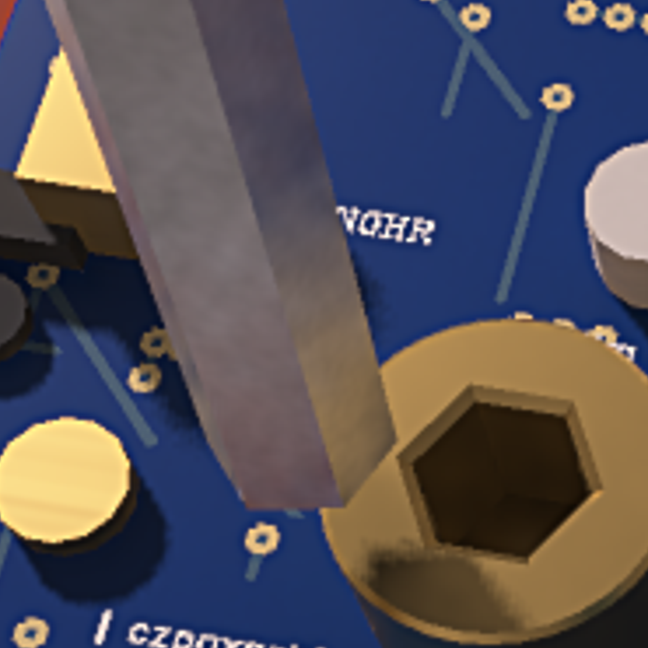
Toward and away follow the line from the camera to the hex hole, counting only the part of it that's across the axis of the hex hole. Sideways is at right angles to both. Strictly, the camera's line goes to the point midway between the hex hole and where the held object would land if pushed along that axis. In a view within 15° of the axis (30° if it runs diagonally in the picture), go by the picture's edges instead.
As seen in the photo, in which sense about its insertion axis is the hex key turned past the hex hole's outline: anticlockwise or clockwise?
anticlockwise
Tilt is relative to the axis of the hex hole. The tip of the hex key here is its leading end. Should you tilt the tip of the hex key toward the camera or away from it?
away
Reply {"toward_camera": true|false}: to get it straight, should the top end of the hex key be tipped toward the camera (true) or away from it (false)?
{"toward_camera": true}
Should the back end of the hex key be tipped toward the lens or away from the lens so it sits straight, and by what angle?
Toward the lens, 8°
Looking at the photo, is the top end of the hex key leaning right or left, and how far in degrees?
Right, 5°
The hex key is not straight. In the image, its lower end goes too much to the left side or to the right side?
left
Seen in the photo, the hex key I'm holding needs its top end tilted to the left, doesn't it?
Yes
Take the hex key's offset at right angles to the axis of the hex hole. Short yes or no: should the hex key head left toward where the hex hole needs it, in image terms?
No
